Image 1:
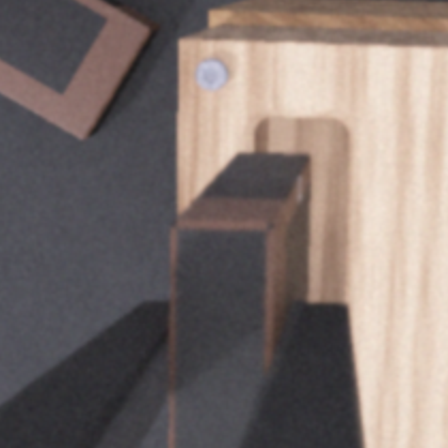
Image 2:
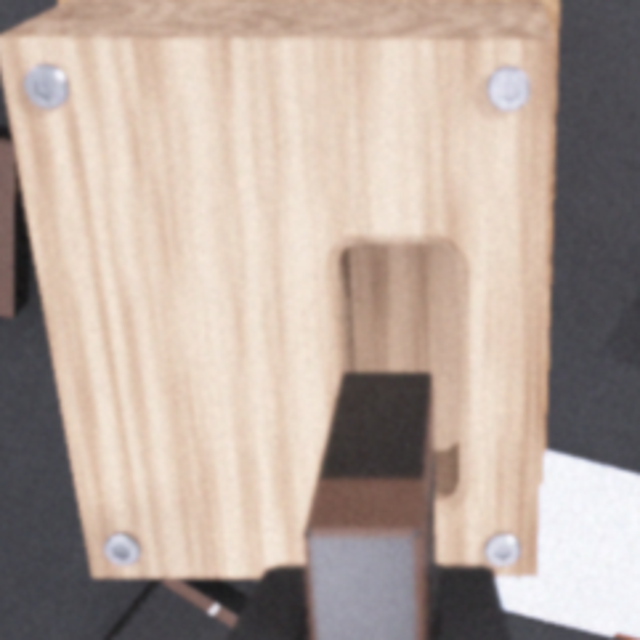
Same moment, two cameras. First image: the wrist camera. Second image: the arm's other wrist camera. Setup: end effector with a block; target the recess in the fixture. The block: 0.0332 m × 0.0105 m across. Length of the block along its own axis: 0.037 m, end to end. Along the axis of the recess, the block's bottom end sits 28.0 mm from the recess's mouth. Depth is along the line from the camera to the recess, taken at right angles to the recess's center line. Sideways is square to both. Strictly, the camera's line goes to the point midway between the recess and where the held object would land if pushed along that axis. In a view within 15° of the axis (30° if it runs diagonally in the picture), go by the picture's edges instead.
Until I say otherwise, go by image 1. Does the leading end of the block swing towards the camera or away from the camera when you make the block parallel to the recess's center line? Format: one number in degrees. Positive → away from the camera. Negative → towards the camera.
0.0
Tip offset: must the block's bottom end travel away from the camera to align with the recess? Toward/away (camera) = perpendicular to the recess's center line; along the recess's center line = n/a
Yes
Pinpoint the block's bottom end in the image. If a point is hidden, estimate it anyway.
[271, 267]
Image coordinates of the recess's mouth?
[298, 232]
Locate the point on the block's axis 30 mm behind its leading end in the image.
[232, 351]
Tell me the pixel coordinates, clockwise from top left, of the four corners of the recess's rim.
[252, 116], [349, 119], [343, 344], [248, 343]
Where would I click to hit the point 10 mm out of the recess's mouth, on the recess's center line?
[291, 249]
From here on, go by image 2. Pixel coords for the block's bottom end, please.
[392, 497]
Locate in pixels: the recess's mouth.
[400, 383]
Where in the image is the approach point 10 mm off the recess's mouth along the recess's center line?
[396, 413]
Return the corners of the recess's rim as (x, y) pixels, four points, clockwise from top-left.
[334, 246], [457, 247], [459, 506], [349, 505]
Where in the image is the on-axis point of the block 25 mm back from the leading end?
[377, 611]
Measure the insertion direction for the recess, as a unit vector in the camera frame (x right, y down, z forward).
[-0.01, -0.51, 0.86]
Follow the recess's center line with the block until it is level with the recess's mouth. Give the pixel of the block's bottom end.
[403, 401]
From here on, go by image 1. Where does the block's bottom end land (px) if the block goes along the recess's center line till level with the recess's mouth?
[296, 216]
